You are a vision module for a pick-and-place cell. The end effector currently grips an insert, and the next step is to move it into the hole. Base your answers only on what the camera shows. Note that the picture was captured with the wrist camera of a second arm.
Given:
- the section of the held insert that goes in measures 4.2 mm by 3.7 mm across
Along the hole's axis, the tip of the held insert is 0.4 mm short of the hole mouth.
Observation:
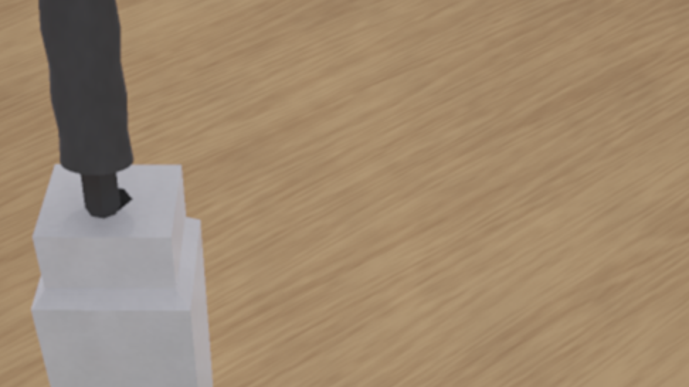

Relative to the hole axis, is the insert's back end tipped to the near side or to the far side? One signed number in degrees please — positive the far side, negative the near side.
8
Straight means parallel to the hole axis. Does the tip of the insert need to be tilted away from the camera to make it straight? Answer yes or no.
yes
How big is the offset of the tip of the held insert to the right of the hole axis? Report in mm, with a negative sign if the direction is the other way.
-1
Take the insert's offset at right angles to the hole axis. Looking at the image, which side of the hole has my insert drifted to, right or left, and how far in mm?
Left, 1 mm
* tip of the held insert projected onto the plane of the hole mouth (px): [103, 215]
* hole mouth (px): [110, 199]
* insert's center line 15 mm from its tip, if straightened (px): [81, 78]
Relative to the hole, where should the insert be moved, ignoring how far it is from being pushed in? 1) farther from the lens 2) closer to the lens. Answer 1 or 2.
1
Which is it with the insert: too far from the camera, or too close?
Too close to the camera, 3 mm.
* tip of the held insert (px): [103, 212]
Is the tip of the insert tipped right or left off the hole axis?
left
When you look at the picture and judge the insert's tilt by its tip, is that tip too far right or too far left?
The tip is too far left.
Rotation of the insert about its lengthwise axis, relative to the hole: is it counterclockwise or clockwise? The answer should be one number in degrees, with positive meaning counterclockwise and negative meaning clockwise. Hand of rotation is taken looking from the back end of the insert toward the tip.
-19
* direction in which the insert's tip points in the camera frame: [-0.01, 0.79, 0.61]
